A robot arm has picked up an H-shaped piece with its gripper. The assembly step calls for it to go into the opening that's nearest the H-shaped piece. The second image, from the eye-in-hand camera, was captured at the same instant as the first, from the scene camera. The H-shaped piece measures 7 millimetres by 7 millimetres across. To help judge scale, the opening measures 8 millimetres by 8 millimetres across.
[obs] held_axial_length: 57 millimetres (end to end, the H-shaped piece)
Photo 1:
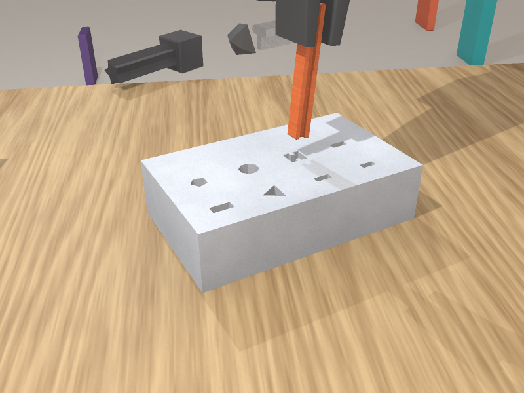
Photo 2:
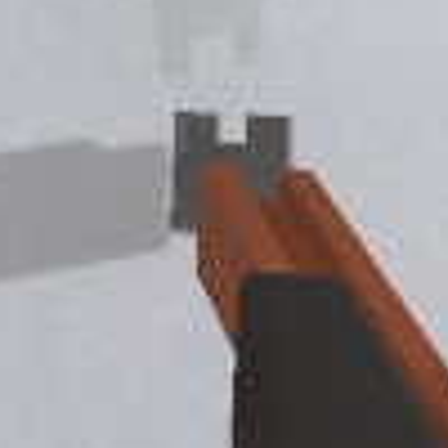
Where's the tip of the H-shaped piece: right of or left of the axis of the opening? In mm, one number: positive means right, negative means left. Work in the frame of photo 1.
0.9
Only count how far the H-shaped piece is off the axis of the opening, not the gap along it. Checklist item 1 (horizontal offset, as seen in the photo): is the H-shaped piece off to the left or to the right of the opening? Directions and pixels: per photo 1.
Right
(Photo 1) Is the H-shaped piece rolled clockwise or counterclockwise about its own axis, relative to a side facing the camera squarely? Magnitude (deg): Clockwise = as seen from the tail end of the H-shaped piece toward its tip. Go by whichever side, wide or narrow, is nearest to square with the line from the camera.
Can't tell exactly from this view: probably between 16° counterclockwise and 46° counterclockwise. I'd look again from closer, or from another side.
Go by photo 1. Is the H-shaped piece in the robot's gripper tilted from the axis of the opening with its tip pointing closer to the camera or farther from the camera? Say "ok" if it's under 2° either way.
Closer
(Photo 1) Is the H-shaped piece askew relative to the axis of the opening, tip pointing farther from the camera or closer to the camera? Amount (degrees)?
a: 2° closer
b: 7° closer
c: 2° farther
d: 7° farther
b
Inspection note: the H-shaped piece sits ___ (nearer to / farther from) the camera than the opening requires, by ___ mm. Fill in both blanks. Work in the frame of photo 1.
Farther from, 1.3 mm
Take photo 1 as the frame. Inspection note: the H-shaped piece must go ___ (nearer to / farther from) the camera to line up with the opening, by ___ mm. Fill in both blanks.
Nearer to, 1.3 mm
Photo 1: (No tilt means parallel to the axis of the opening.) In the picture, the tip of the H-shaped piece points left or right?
left
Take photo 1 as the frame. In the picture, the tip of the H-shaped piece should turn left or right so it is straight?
right
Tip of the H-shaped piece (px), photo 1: (298, 136)
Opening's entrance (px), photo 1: (295, 156)
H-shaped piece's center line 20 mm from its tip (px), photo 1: (303, 92)
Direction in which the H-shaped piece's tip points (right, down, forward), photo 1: [-0.08, 0.89, 0.44]
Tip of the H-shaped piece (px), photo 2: (252, 219)
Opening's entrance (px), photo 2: (231, 174)
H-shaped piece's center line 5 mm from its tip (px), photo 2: (267, 244)
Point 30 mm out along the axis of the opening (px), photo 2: (391, 307)
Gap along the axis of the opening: 9.4 mm
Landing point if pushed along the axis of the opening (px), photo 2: (209, 182)
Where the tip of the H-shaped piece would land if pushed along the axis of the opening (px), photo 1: (297, 154)
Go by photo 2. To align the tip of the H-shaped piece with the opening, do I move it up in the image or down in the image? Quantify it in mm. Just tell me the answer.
0.5 mm up
